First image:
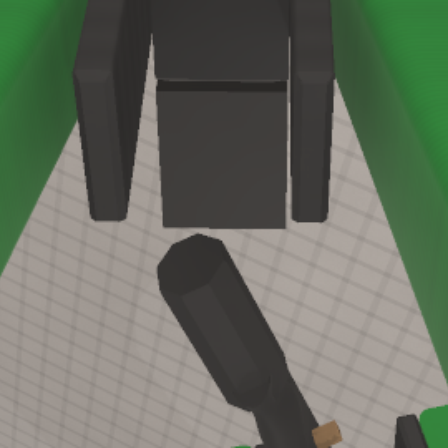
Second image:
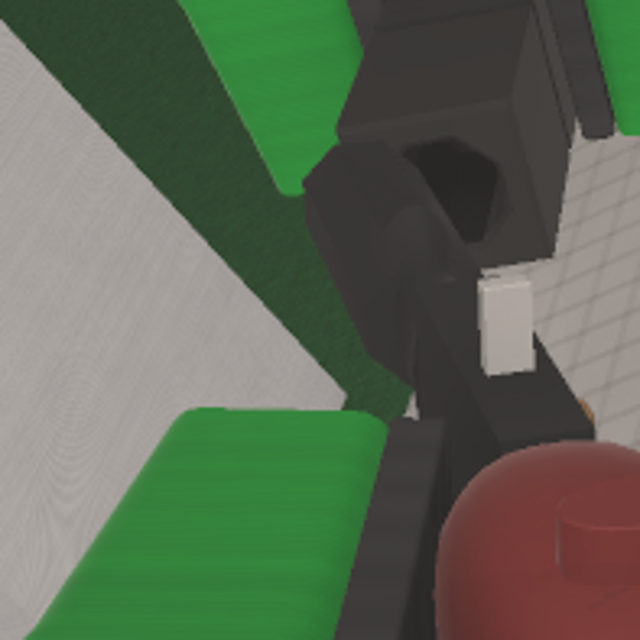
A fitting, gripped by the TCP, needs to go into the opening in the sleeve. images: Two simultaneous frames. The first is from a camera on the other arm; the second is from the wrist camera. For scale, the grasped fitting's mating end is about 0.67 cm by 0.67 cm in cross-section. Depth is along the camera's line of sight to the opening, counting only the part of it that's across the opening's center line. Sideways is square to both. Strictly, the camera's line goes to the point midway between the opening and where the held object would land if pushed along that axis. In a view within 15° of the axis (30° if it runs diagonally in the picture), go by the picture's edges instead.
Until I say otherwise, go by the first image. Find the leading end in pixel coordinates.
(189, 263)
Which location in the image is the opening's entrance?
(227, 186)
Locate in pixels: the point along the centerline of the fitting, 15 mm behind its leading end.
(245, 360)
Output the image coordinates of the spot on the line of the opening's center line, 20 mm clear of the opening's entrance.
(229, 332)
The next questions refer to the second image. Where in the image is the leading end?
(360, 194)
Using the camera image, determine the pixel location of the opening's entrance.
(445, 197)
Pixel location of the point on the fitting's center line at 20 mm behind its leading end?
(440, 339)
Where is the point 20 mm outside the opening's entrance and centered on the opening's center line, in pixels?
(403, 355)
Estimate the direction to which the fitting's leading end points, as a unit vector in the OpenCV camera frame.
[-0.35, -0.50, 0.79]
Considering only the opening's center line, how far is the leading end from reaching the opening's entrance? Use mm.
6.0 mm
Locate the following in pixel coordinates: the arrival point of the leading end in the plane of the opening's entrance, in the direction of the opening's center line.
(375, 152)
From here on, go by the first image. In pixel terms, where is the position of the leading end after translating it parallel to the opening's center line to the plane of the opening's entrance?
(188, 216)
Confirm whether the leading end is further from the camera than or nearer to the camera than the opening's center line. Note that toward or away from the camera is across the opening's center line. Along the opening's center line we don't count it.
nearer
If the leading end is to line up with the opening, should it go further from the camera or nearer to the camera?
further
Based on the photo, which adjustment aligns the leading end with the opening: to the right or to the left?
right
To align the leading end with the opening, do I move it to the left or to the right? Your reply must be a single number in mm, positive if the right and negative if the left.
3.7
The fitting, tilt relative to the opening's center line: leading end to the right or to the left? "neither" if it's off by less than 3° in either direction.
left
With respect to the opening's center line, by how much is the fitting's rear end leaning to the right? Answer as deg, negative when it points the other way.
20
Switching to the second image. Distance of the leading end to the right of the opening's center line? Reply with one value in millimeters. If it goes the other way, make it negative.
-4.8
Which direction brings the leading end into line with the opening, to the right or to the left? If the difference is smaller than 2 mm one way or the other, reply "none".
right
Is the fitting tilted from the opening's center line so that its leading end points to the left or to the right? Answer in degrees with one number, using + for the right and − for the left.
-18
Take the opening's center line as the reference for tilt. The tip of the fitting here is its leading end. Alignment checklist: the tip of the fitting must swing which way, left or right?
right
